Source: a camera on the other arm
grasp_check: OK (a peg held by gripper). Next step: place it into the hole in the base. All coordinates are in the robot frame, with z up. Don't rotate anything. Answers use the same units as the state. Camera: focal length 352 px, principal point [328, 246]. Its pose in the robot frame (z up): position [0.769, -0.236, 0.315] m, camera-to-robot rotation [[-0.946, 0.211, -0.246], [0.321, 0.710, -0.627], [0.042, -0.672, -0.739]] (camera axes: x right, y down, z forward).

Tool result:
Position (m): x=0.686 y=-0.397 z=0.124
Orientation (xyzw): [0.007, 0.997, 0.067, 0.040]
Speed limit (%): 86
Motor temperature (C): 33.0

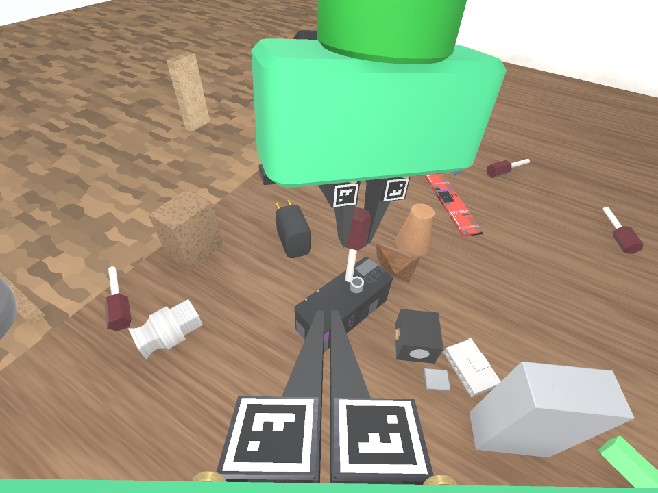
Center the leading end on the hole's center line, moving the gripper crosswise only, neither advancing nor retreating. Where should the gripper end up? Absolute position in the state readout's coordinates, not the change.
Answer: x=0.680 y=-0.394 z=0.124

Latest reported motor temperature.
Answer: 33.0 C
